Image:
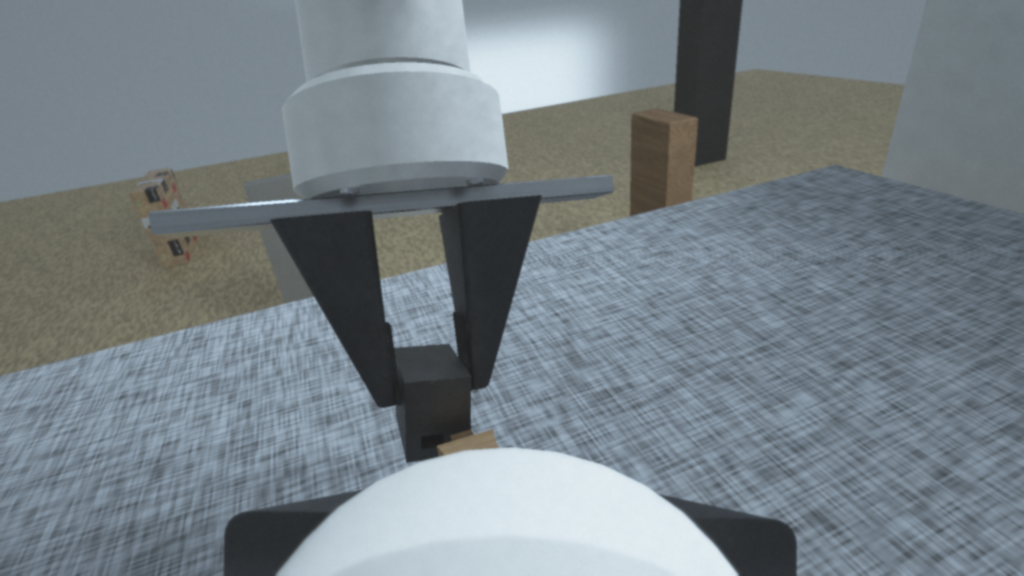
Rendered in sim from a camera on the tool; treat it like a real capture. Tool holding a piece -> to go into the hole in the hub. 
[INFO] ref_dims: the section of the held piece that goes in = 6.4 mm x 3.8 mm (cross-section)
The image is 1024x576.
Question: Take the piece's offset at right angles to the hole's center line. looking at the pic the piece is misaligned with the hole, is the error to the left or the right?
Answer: to the right

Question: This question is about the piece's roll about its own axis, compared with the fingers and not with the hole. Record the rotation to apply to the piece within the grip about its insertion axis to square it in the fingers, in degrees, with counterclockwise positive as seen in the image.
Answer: -10°

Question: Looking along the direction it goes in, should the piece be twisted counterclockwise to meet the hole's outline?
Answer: No.

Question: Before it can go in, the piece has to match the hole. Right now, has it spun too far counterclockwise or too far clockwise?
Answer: counterclockwise

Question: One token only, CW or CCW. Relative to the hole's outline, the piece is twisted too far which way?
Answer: CCW
